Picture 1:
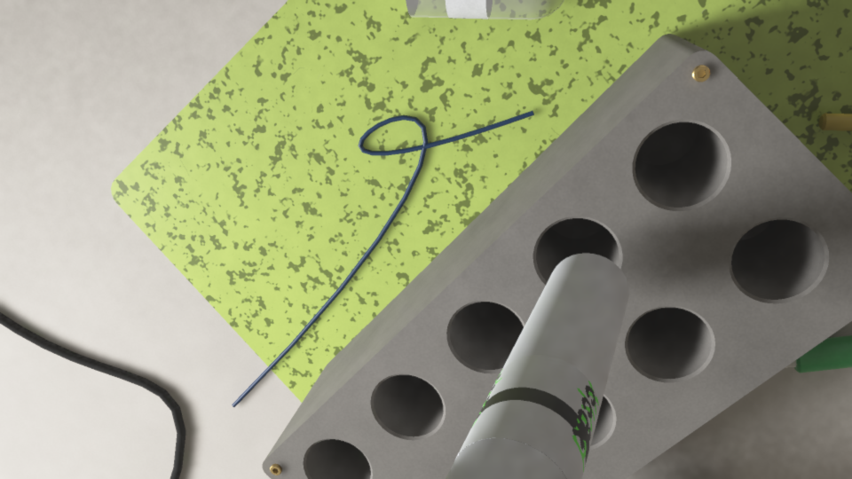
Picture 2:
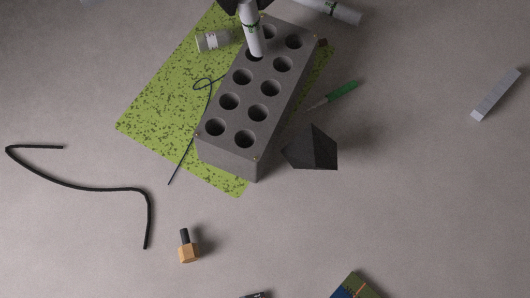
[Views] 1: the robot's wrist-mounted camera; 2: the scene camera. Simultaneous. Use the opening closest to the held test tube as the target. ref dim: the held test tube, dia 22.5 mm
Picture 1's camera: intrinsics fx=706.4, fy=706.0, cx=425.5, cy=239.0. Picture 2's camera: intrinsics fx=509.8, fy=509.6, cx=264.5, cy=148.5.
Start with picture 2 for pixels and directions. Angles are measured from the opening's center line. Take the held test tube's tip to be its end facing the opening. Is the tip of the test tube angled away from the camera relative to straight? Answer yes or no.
yes
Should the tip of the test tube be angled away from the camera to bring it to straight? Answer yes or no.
no
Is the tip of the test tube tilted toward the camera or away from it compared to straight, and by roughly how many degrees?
Away from the camera, 5.5°
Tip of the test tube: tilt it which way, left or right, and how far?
8.6° to the left
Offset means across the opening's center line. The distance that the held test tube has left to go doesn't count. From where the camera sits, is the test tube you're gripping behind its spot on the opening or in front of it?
In front
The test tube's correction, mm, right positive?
-4.8 mm
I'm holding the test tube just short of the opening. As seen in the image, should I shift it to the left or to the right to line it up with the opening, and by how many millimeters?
To the left, 4.8 mm
